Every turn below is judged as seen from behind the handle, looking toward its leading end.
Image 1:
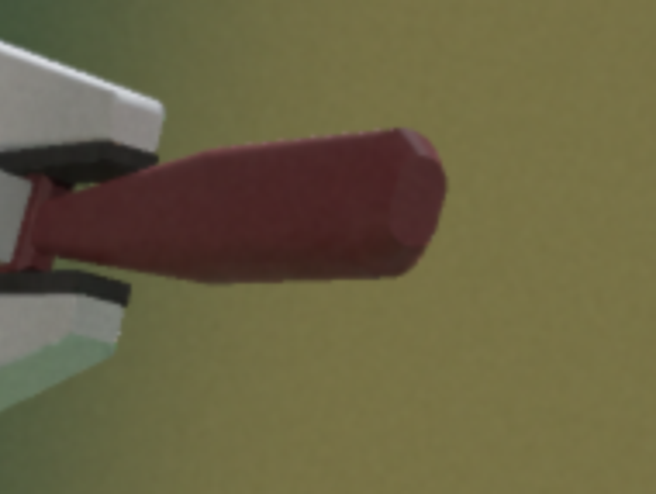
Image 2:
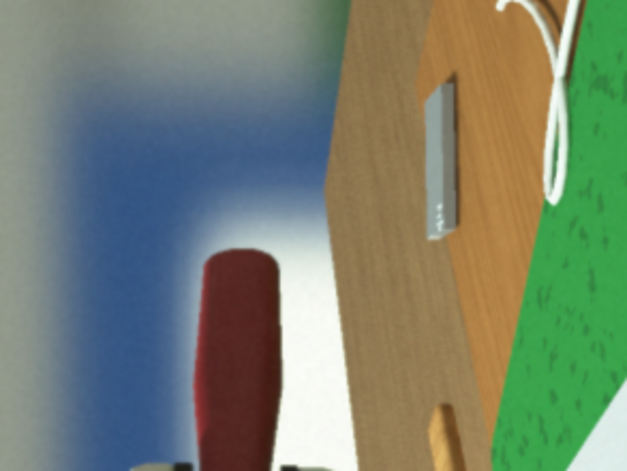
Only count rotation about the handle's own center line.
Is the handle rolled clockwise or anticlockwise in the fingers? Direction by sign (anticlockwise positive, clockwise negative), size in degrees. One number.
4
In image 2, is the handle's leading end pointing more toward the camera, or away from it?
away
